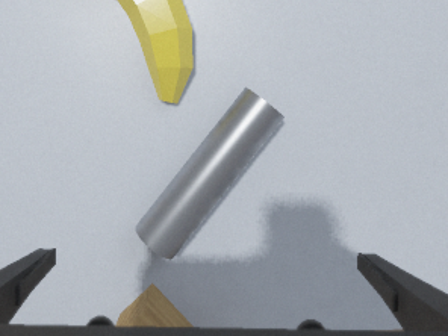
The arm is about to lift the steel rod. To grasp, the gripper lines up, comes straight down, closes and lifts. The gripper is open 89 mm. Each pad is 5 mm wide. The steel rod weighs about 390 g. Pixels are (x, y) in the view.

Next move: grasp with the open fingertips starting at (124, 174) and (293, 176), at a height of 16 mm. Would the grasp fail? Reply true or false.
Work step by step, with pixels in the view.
Way in: clear.
The fingers overlap it by 10 mm from their tips.
They meet a corner or a slope.
That's too steep for friction to hold.
Answer: true
